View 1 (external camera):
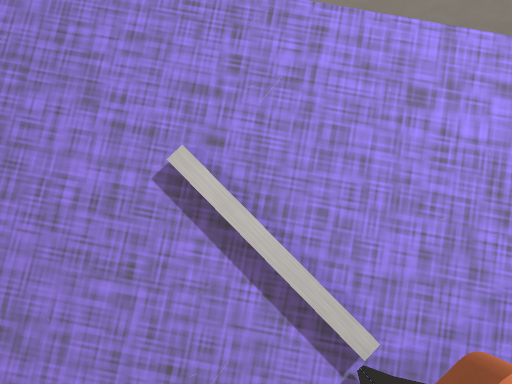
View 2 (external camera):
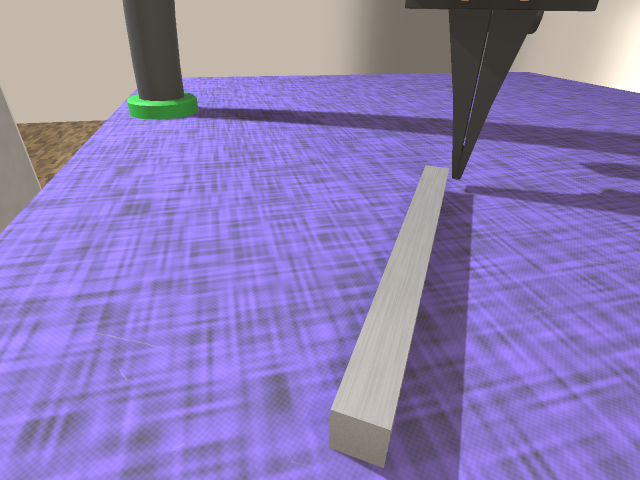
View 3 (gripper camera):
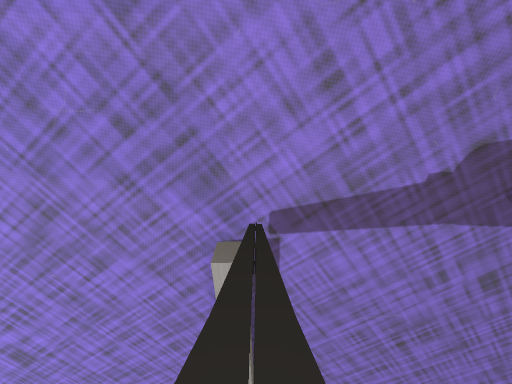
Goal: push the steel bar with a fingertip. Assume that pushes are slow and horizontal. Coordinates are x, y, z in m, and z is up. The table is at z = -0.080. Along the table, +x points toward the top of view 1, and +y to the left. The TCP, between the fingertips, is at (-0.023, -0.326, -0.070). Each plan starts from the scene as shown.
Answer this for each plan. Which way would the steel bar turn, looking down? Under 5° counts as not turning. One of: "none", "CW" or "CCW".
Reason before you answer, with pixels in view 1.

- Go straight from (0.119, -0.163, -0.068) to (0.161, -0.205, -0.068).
Center of mass: (269, 248)
Path: (170, 201) to (220, 153)
Looking along the push, its line passes 0.088 m left of the center of mass.
Pushing on the left turns it clockwise.
Answer: CW

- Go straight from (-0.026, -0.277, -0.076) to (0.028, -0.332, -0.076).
Center of mass: (269, 248)
Path: (305, 376) to (369, 309)
Looking along the push, its line passes 0.095 m right of the center of mass.
Pushing on the right turns it counterclockwise.
Answer: CCW
